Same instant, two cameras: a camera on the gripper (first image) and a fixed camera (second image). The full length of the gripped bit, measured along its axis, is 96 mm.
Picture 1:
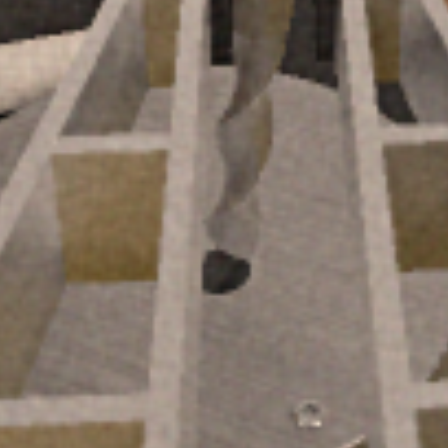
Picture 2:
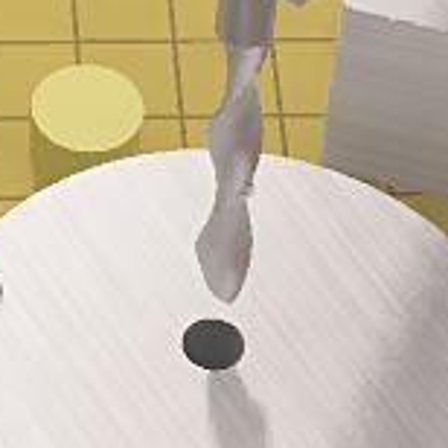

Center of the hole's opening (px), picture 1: (220, 270)
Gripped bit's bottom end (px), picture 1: (229, 242)
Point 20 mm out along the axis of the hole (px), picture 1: (215, 183)
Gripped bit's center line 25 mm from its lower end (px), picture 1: (241, 145)
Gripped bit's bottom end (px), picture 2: (219, 285)
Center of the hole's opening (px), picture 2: (213, 344)
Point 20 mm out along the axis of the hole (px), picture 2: (222, 271)
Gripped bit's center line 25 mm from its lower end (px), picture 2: (230, 169)
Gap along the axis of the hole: 10.5 mm
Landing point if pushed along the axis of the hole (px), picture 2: (215, 323)
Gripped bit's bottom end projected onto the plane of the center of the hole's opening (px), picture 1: (231, 287)

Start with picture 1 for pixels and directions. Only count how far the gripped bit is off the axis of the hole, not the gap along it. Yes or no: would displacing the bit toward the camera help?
No

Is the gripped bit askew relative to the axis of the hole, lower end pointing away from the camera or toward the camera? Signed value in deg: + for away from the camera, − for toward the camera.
10

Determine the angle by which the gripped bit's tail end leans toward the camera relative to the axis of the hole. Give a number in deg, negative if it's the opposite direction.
10

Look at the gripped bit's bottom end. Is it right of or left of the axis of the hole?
Right

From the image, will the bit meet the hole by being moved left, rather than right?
Yes
